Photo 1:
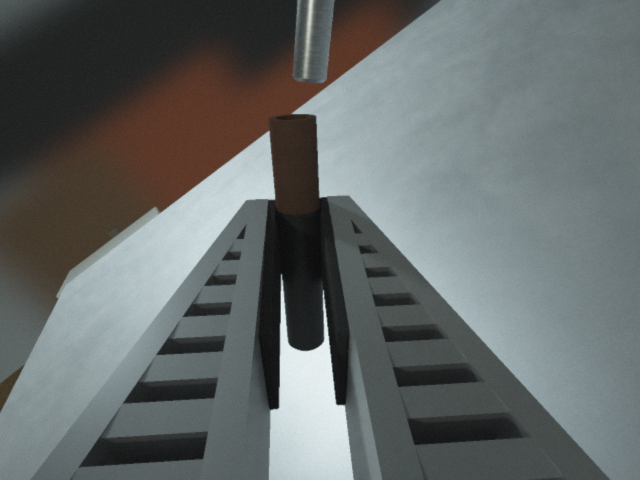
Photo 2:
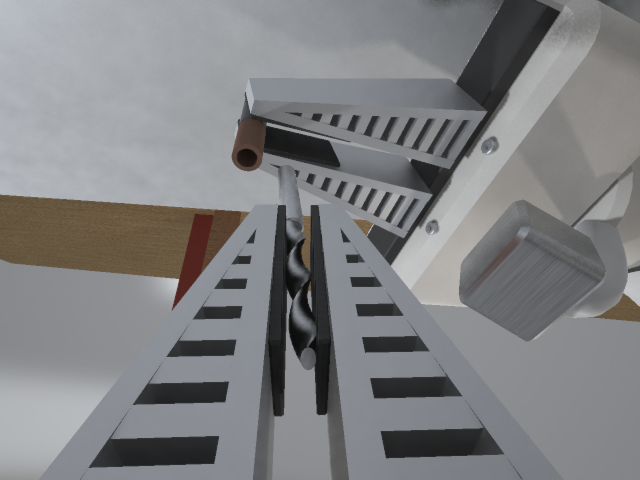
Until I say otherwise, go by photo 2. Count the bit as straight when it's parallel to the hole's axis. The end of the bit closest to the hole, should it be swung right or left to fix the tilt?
It should be swung right.
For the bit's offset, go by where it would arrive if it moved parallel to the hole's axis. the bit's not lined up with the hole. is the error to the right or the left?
to the right
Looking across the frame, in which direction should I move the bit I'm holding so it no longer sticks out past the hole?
To the left.
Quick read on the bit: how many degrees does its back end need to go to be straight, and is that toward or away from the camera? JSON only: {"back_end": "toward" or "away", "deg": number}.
{"back_end": "away", "deg": 7}
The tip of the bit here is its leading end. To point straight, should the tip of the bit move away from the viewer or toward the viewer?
toward
